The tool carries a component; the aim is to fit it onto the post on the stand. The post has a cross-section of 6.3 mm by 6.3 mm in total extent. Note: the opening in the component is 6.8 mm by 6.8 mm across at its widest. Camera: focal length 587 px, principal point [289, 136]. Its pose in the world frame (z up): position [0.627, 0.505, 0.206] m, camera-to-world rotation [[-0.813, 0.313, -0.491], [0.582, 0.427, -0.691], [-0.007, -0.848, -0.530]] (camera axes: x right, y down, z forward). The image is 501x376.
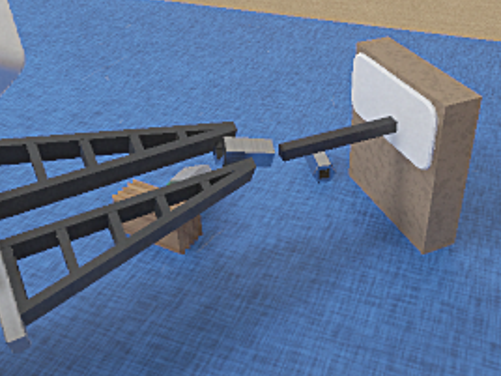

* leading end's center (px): [267, 153]
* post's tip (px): [280, 152]
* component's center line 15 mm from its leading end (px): [237, 152]
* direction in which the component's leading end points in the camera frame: [0.86, 0.05, 0.51]
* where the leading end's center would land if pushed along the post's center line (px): [279, 150]
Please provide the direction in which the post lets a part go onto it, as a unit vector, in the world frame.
[-0.98, 0.19, 0.00]
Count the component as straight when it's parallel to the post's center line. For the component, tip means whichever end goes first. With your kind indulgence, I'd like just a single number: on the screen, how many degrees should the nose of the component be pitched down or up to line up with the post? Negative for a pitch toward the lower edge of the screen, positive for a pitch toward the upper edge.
+15°
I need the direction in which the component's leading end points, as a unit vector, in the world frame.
[-0.93, 0.17, -0.32]
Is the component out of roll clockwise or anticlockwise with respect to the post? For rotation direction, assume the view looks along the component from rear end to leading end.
clockwise
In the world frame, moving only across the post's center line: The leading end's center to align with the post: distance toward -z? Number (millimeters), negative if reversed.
1
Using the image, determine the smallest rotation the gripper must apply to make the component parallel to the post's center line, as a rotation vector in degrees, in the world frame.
[4, 18, -1]
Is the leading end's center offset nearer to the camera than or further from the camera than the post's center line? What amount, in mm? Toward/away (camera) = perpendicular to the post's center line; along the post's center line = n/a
Can't tell exactly from this view: somewhere between 3 mm nearer and 8 mm further. A closer look or another angle would help.
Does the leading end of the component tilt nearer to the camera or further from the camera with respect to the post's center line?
further
